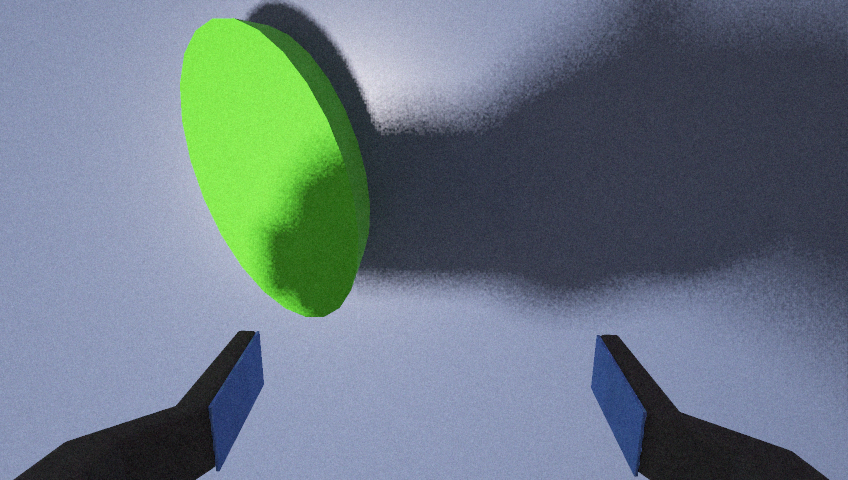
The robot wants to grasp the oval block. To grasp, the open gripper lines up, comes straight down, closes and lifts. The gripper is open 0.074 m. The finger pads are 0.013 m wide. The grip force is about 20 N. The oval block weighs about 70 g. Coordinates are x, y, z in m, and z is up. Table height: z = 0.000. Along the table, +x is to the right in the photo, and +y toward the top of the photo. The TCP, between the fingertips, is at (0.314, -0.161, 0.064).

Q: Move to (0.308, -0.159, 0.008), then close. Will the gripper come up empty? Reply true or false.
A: true

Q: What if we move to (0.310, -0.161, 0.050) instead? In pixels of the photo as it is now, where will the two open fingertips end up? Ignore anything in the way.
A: (260, 327) and (559, 331)

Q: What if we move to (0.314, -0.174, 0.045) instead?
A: (287, 363) and (568, 367)

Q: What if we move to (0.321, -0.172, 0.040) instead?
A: (315, 350) and (590, 353)
